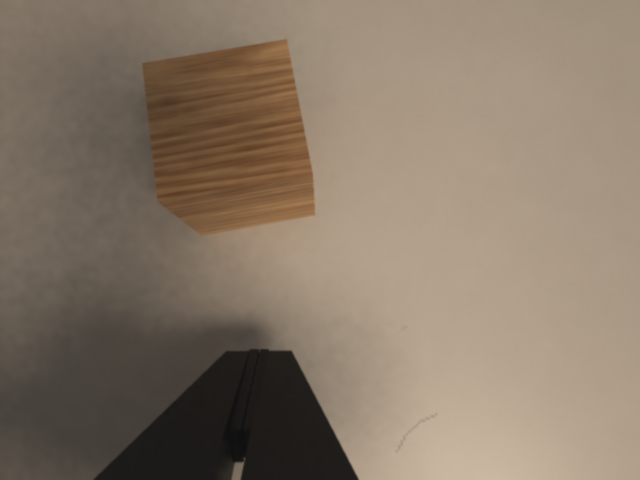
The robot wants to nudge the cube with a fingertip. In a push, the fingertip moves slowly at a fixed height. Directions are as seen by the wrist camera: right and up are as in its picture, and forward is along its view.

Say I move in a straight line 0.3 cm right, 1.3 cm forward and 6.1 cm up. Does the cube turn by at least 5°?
Yes.

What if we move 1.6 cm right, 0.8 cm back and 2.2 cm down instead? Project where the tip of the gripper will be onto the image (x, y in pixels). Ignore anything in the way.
(322, 467)

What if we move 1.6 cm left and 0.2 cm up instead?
(195, 352)

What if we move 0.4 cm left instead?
(245, 362)

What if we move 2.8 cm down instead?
(260, 474)

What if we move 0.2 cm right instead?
(266, 362)
